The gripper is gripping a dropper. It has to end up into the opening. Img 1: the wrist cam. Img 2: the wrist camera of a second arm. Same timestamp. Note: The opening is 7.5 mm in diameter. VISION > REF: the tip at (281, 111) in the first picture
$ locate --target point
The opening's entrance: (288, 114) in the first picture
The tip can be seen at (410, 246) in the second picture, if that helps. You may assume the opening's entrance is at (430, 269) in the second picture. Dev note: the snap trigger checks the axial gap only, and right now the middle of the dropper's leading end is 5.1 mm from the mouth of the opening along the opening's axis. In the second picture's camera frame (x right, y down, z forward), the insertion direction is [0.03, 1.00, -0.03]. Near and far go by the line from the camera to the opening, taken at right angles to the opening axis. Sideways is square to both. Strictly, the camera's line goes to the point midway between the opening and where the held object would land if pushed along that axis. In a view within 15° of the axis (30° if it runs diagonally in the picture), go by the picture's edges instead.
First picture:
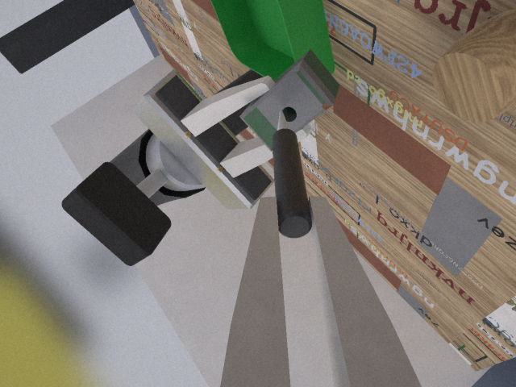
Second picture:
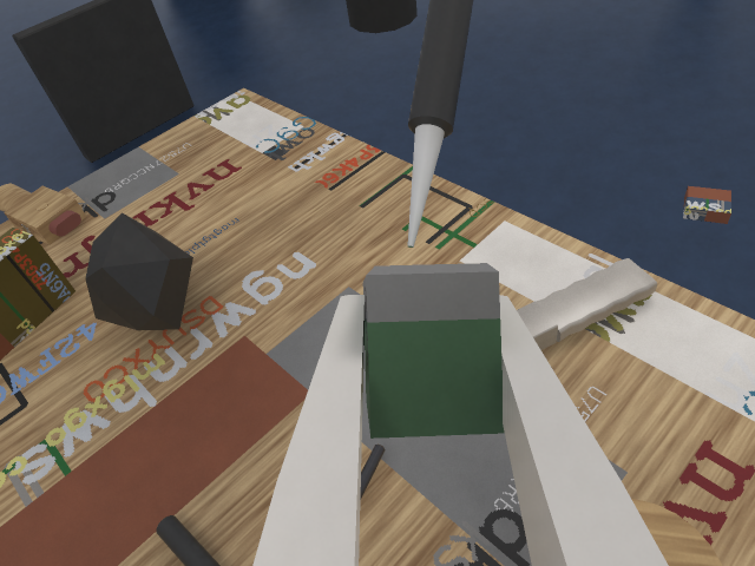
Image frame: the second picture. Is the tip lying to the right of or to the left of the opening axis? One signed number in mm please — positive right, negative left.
-4
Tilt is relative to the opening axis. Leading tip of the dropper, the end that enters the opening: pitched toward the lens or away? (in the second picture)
Toward the lens
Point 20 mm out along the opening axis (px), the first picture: (279, 131)
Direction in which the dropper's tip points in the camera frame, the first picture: [0.00, -0.57, 0.82]
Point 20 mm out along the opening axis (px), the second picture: (427, 177)
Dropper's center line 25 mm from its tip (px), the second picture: (428, 141)
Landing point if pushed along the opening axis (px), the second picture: (411, 270)
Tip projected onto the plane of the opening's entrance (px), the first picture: (283, 107)
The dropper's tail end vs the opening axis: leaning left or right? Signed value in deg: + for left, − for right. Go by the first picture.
-15
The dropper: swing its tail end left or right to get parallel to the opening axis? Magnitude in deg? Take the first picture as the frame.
Left, 15°
